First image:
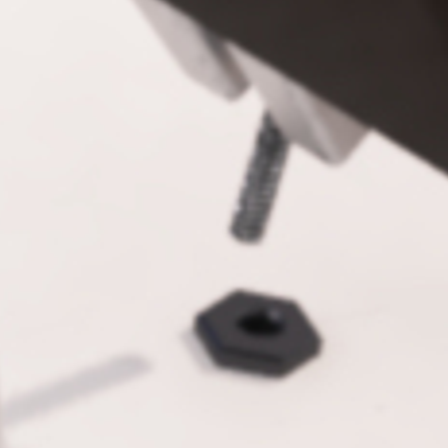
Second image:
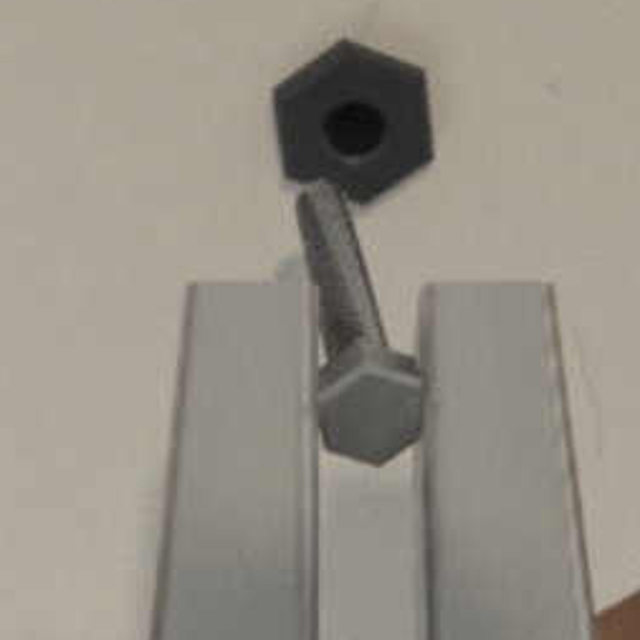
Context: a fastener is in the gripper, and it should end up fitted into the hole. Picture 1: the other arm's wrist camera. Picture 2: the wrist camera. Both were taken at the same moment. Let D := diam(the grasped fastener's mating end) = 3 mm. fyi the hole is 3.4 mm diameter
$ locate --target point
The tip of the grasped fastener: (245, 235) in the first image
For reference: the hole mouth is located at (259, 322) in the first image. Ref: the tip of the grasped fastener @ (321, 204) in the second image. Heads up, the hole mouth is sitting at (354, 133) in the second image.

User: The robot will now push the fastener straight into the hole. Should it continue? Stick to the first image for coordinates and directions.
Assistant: Not yet. Tilt the fastener's rear end 6 deg left, pivoting on its tip. Shift the fastener 2.2 mm right and 0.7 mm toward the camera. Then slide it straight in.
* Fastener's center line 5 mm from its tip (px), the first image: (261, 180)
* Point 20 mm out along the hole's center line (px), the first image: (299, 98)
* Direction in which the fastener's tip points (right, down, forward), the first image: [-0.24, 0.79, 0.57]
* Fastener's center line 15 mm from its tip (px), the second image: (350, 326)
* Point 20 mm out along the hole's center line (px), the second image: (371, 310)
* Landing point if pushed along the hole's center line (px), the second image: (317, 147)
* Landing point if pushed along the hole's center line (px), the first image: (232, 312)
